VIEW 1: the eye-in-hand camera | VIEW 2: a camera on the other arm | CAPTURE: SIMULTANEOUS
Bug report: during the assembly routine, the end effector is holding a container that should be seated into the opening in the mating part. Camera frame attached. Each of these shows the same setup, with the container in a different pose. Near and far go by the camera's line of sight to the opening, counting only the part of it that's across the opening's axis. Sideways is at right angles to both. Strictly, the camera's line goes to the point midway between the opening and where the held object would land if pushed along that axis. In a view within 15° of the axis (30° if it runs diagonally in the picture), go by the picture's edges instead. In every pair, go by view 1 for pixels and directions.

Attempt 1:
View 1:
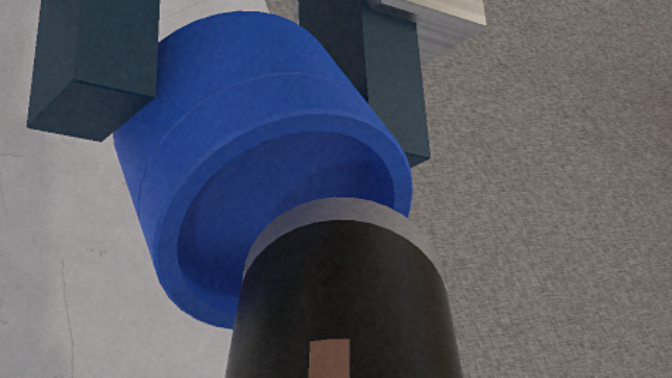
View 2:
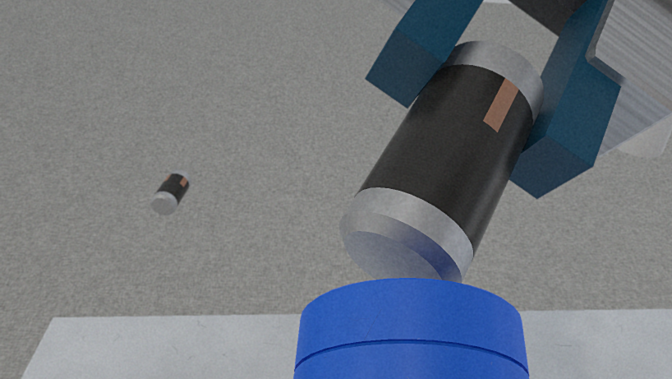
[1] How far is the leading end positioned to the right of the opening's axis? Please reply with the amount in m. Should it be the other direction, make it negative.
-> 0.0025

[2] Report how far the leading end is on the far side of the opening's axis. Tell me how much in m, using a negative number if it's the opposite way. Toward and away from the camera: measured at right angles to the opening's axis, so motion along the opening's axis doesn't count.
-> 0.0011

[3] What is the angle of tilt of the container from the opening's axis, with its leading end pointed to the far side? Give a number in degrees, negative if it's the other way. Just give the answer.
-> 20

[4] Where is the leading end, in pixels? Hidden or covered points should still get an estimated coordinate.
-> (342, 275)

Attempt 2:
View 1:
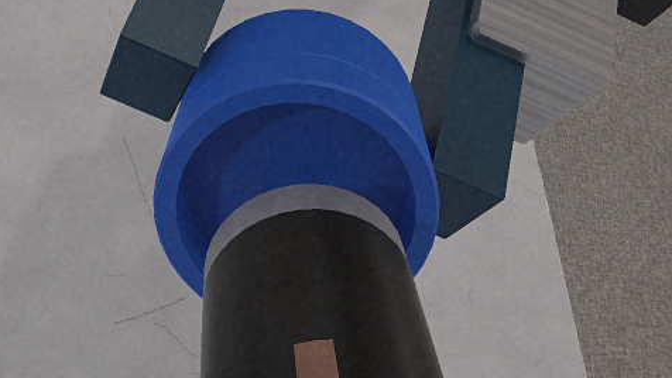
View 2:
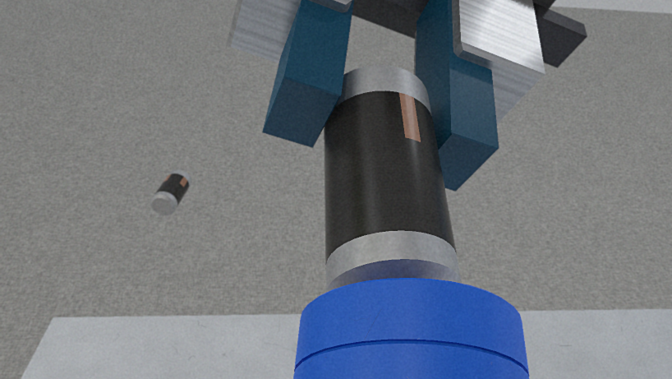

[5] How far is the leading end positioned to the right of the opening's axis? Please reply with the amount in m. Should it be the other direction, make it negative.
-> 0.0010

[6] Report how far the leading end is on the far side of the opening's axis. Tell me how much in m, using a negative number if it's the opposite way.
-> 0.0031

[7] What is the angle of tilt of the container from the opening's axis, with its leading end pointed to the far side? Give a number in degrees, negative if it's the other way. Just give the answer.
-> -3

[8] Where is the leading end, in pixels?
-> (303, 259)

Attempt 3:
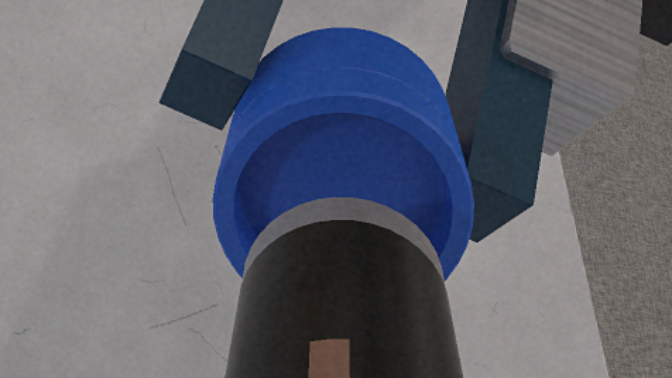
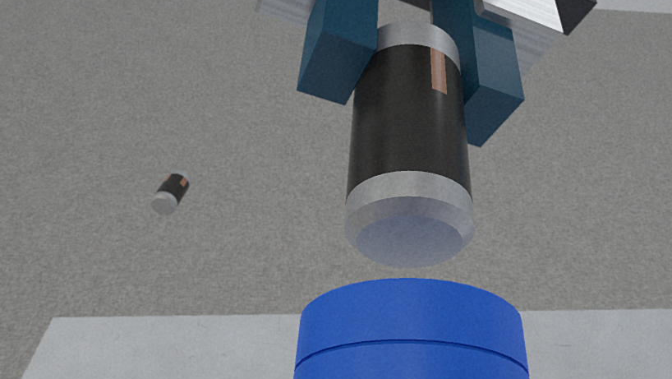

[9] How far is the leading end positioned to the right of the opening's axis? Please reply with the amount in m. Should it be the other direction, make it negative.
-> 0.0000

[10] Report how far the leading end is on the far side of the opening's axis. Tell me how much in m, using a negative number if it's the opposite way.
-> 0.0000

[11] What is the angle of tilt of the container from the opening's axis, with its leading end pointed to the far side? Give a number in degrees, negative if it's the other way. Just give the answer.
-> 0

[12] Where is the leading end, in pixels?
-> (342, 275)

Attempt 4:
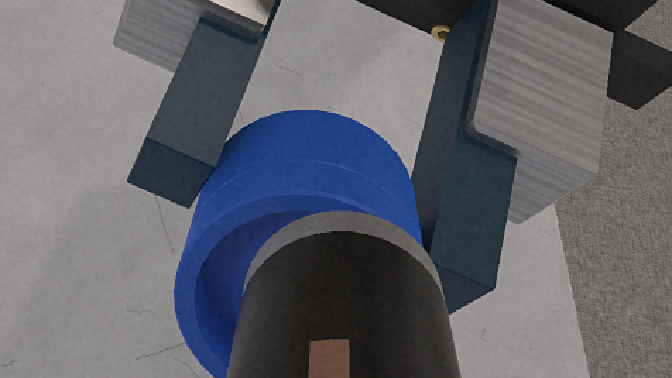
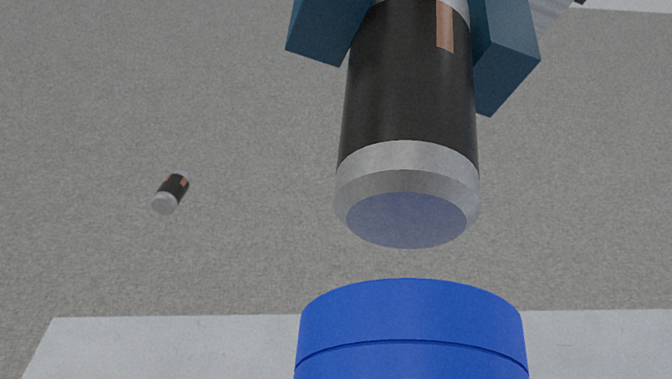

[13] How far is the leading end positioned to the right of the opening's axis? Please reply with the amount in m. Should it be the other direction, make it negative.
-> 0.0045

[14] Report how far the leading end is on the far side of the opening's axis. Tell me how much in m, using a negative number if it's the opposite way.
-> -0.0093

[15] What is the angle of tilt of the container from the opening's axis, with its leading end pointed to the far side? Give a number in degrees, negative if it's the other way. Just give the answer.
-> 4

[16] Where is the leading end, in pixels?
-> (342, 292)
